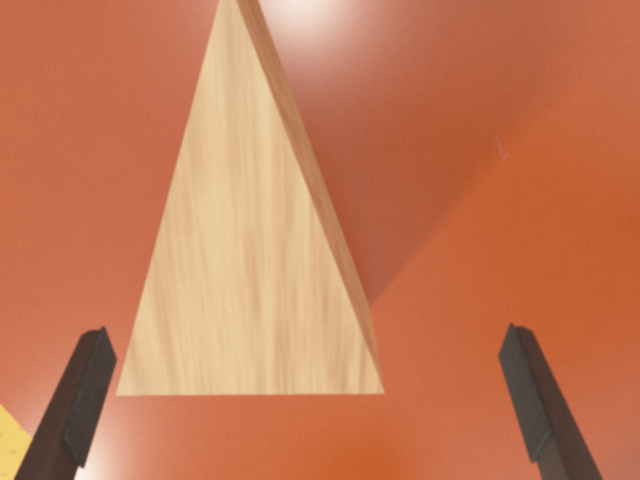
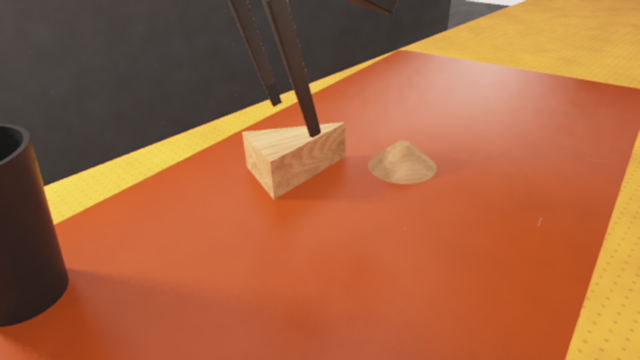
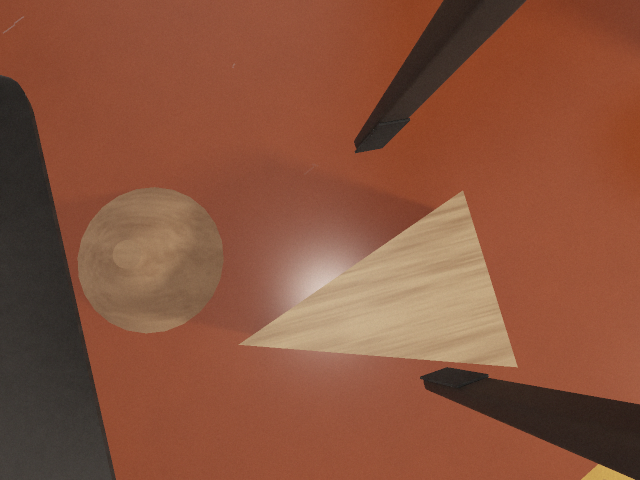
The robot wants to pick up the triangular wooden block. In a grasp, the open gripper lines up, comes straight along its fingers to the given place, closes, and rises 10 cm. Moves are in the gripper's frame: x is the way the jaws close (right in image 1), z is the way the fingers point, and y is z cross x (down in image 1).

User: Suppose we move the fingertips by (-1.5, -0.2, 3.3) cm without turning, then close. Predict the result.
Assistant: It's held firmly, and lifts cleanly.
